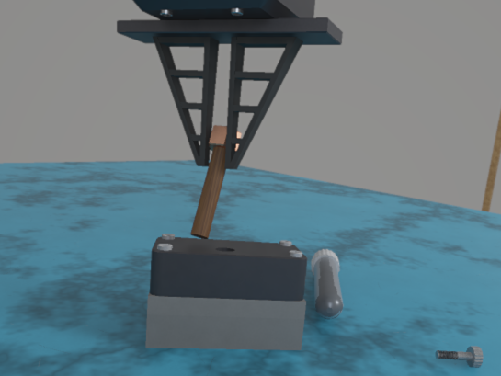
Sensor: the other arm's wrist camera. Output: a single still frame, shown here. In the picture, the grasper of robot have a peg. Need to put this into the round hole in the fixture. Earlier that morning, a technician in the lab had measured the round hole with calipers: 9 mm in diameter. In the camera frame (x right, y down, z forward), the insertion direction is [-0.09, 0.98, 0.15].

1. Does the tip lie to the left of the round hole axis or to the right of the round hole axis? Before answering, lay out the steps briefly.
Tip at [199, 236], round hole at [225, 249]
Gap along the axis ≈ 3.8 mm
Pushed straight in, it lands at [198, 244]
Its miss has a component of 26.7 px to the left
Scale that way ≈ 2.2 px/mm
Offset = 26.7 / 2.2 = 12.1 mm
=> Left

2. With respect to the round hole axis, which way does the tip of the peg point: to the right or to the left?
Left

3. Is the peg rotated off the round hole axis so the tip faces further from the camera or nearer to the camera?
Nearer

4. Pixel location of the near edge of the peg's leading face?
[199, 235]

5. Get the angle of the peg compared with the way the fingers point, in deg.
21°

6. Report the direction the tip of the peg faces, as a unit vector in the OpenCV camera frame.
[-0.22, 0.96, -0.20]

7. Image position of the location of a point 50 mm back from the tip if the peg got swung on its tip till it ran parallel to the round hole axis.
[206, 127]
